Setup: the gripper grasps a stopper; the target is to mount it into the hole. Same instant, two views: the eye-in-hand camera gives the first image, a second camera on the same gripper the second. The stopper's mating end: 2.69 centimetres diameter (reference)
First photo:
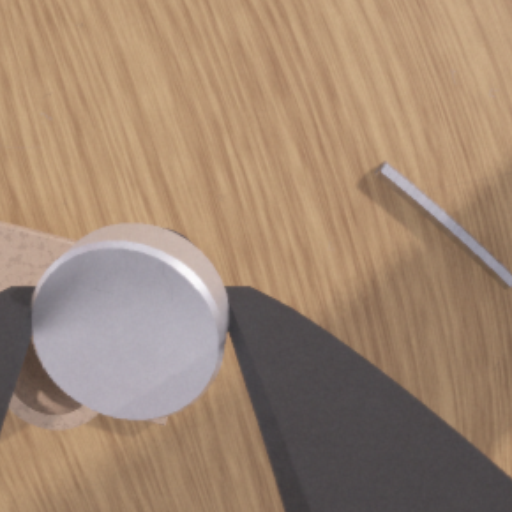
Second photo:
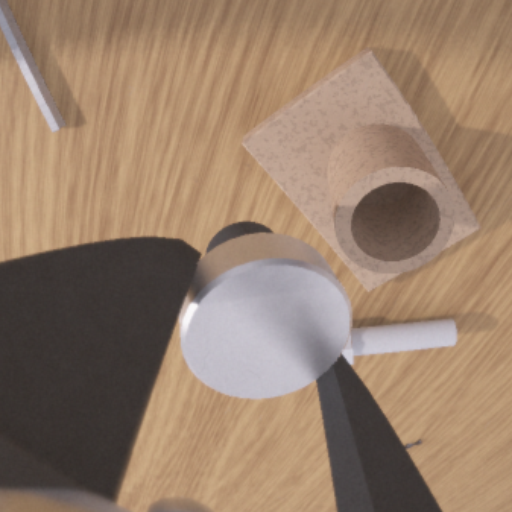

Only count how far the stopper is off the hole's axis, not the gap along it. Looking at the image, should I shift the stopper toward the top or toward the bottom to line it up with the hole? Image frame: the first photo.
Shift it toward the bottom of the image.

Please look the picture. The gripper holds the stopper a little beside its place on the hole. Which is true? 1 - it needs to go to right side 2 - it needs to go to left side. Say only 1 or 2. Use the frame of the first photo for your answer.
2

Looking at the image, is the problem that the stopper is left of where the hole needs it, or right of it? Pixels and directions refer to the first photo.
It's right of it.

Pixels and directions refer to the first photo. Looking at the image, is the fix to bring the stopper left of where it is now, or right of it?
The fix is to bring it left.

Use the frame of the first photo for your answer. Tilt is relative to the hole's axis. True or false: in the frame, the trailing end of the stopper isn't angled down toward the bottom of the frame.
False

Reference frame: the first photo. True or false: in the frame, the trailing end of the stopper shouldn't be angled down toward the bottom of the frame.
True

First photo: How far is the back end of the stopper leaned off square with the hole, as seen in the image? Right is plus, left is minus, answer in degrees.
-7°

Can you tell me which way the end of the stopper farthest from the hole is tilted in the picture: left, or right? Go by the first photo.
Left
